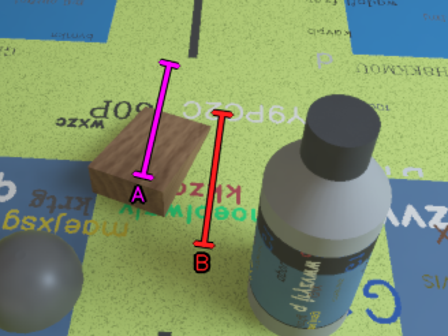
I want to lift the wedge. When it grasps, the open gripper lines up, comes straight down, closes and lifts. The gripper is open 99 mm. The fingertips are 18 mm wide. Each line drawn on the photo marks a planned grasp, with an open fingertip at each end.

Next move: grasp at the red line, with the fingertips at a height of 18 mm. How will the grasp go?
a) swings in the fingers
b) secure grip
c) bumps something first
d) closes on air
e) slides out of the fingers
d
